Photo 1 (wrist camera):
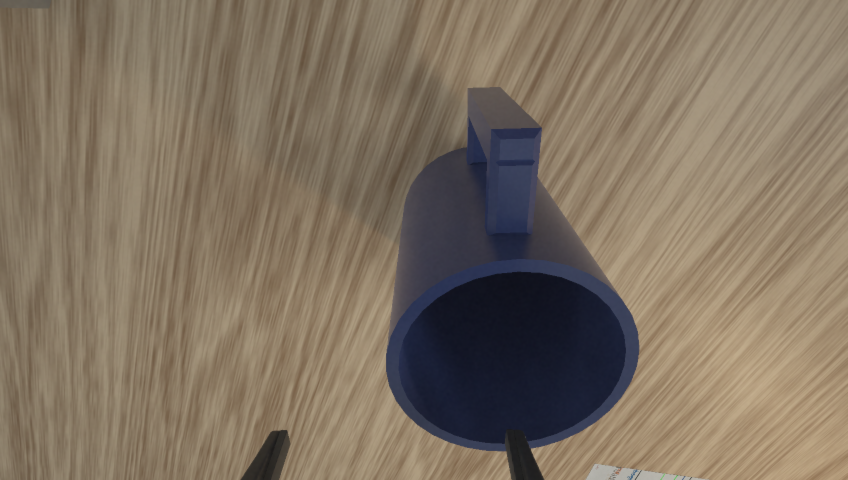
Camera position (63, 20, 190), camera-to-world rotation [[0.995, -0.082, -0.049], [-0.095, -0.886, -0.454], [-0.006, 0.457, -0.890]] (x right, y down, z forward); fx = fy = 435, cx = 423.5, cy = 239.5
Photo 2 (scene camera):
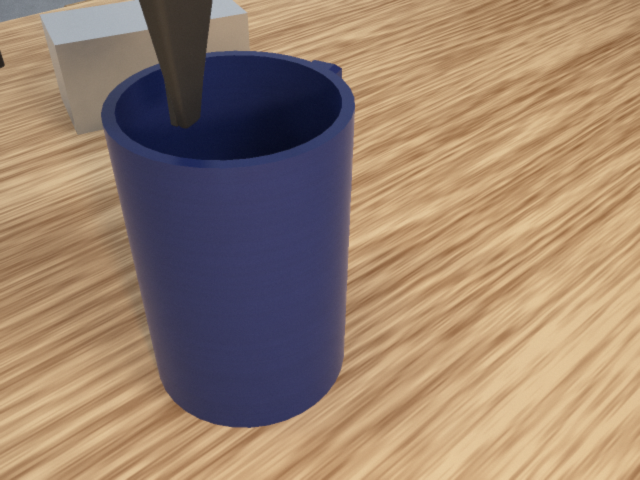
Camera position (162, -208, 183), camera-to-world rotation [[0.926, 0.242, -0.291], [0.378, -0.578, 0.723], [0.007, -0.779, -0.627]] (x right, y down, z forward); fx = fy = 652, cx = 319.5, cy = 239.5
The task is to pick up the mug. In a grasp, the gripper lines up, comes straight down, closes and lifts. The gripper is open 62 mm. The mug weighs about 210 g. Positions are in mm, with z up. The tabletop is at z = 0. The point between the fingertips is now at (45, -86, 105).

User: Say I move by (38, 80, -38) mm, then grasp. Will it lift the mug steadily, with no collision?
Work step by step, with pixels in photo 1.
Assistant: Open fingertips: (393, 112) and (617, 110)
Their height above the table: 66 mm
Way in: clear.
The fingers overlap it by 22 mm from their tips.
Width at the pads: 11 mm
Once gripped, the pads press on it head-on.
Weight: about 210 g
Center of mass: (486, 248), 54 mm horizontally from the middle of where it's gripped
The pads can hold that.
Answer: Yes.

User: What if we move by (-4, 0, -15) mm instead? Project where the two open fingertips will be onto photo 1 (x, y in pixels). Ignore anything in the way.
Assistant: (288, 397) and (483, 396)

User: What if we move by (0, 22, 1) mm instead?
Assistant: (268, 384) and (505, 383)
